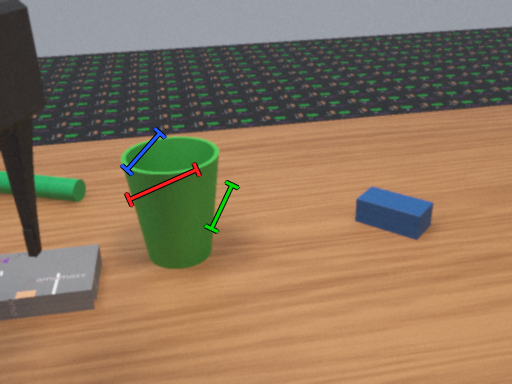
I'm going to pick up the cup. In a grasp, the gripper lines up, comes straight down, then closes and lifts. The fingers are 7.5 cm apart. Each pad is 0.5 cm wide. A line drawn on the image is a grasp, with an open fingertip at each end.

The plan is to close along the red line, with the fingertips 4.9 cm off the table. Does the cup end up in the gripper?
No
